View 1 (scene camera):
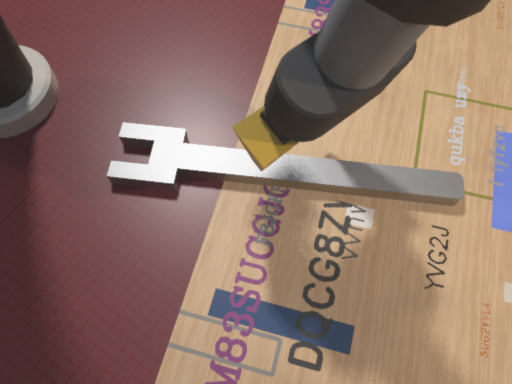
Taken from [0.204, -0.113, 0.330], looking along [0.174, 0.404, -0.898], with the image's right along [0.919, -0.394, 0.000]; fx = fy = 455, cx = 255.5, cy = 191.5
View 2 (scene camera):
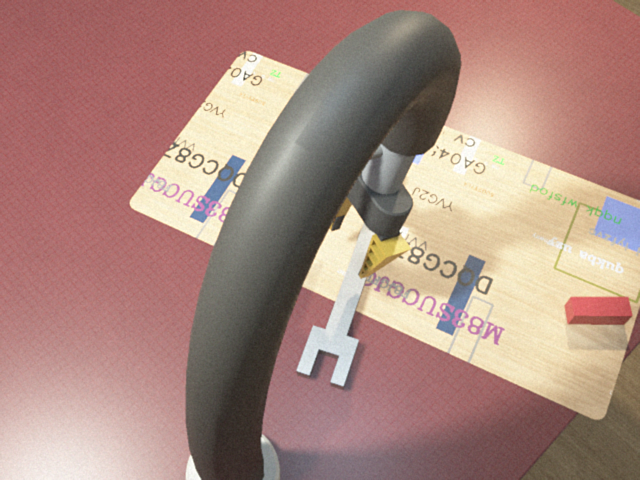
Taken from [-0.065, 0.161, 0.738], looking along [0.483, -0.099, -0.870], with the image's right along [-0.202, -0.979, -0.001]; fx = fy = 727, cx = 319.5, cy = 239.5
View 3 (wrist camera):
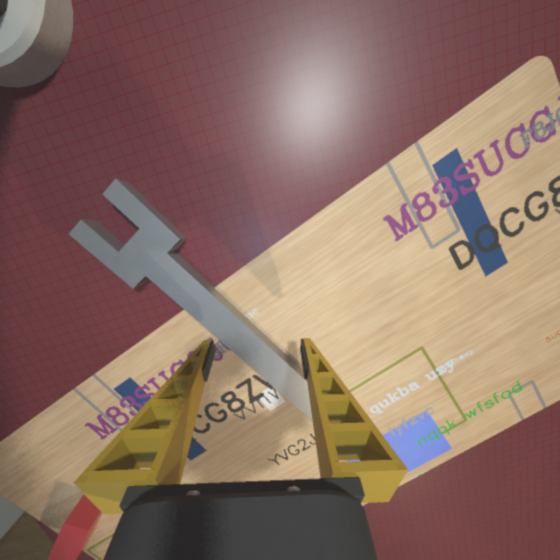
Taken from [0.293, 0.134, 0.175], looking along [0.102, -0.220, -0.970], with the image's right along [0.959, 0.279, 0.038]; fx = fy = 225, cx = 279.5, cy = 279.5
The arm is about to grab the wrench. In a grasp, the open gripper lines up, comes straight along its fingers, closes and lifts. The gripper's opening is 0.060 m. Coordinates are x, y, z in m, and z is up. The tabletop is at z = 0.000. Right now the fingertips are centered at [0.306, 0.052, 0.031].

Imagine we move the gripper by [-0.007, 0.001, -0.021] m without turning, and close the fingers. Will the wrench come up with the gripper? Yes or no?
No

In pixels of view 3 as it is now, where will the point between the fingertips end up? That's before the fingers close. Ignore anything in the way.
[250, 327]

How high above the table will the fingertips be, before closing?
0.010 m

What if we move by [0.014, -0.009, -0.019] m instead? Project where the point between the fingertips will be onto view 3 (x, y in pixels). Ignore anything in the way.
[272, 346]

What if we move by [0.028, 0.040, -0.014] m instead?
[309, 296]

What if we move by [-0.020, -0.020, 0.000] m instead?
[223, 363]

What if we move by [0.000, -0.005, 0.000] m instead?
[256, 350]

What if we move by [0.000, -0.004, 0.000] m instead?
[256, 349]

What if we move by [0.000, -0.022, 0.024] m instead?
[246, 395]
